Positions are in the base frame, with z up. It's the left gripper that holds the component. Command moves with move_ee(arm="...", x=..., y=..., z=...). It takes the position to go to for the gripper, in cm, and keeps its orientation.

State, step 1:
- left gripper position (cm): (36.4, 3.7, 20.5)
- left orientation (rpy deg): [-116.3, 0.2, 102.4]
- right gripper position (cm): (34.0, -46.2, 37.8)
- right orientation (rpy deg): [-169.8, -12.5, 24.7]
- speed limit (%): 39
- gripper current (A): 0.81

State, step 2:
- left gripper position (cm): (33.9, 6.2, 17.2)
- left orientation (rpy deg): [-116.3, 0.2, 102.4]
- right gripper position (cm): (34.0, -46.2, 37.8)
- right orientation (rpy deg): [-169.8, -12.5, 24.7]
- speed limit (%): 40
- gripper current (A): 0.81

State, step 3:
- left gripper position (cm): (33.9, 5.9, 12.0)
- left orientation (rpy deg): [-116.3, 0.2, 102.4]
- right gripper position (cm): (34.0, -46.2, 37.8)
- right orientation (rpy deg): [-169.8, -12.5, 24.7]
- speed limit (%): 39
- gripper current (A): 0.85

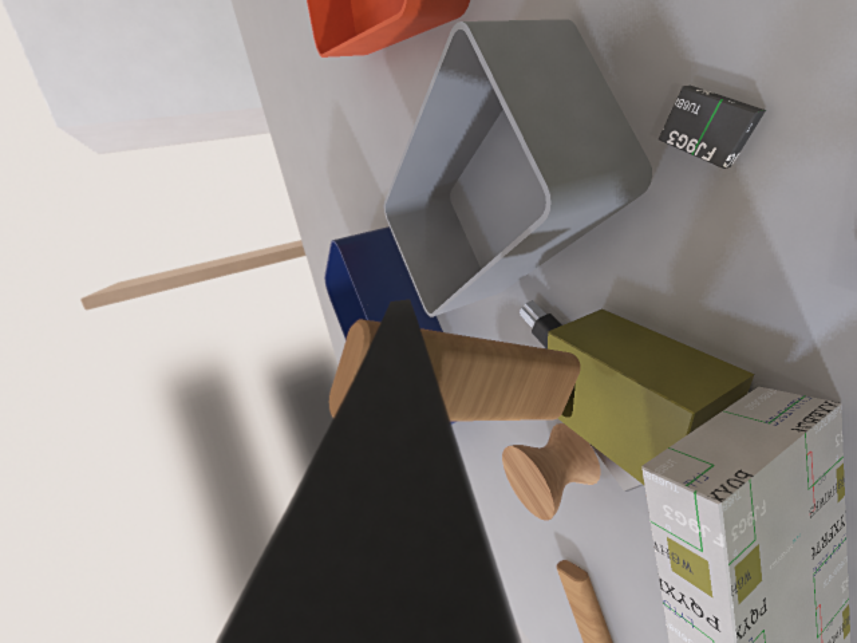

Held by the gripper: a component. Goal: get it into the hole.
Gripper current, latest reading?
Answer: 0.85 A

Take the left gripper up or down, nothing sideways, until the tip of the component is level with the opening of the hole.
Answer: move_ee(arm="left", x=33.9, y=5.9, z=10.1)
